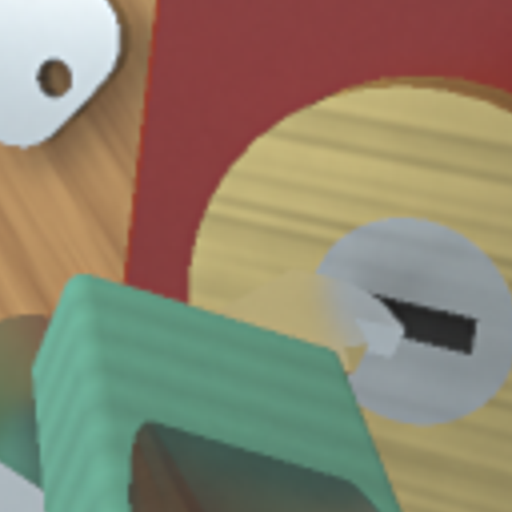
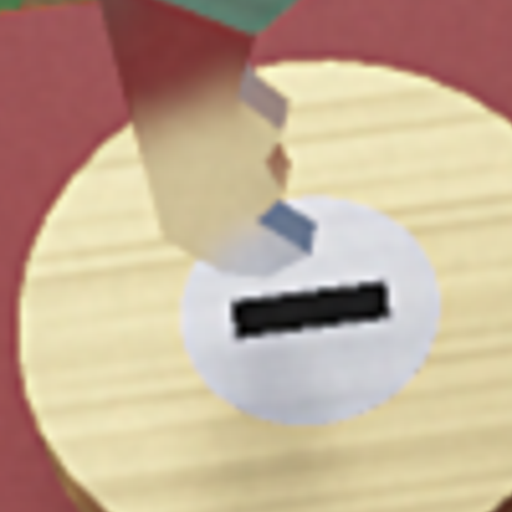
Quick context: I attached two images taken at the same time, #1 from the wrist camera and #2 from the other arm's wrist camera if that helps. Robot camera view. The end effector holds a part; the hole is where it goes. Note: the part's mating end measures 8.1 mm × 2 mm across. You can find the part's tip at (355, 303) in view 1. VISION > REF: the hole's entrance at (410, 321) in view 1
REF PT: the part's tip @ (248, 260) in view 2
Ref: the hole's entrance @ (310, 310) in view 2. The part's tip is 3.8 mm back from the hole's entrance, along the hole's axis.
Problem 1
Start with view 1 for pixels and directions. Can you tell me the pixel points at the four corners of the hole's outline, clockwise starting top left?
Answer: (350, 288), (477, 318), (472, 355), (345, 324)
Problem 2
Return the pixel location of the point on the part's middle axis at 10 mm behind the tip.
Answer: (310, 334)
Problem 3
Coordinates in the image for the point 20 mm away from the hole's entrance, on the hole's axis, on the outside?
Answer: (323, 406)
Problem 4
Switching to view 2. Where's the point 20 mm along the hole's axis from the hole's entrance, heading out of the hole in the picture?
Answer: (274, 125)
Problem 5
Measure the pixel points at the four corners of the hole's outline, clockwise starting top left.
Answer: (229, 300), (386, 279), (392, 320), (233, 341)
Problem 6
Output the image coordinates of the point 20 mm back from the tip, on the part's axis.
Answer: (199, 53)
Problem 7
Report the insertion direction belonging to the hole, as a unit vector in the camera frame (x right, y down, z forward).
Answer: [-0.03, 0.46, 0.89]
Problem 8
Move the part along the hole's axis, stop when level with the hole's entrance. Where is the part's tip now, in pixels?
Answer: (255, 293)
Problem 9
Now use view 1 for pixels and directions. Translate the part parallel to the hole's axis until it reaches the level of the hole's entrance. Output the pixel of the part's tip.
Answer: (371, 290)
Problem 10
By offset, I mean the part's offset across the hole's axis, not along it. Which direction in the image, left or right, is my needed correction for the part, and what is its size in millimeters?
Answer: Right, 2.7 mm
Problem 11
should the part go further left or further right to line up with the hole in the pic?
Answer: further right
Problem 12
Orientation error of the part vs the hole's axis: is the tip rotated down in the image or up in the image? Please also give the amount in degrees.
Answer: Down, 3 degrees
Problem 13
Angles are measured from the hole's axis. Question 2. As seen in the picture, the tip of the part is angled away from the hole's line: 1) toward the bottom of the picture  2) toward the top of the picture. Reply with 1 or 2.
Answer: 1
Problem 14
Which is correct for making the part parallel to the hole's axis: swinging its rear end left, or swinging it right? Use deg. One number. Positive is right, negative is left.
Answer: 0
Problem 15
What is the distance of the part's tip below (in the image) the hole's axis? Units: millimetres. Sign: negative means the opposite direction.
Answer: -1.8
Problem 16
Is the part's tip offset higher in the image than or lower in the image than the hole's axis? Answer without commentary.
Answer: Higher
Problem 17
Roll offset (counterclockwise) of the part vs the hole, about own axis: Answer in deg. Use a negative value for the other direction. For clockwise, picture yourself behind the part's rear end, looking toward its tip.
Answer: -16
